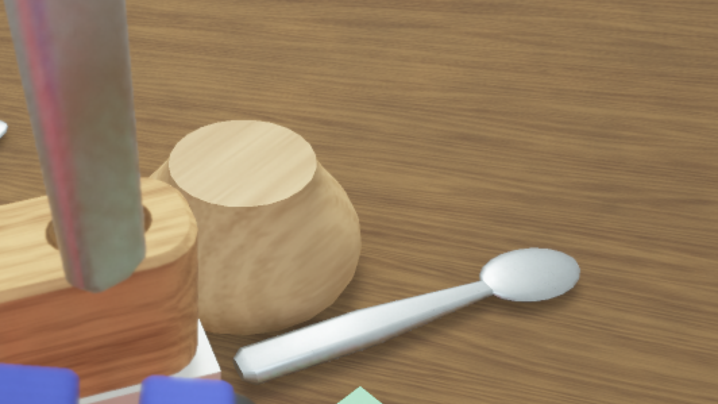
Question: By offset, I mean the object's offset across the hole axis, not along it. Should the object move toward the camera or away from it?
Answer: away
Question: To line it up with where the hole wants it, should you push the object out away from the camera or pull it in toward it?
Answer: Push out
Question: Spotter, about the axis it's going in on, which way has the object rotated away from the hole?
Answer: Counterclockwise
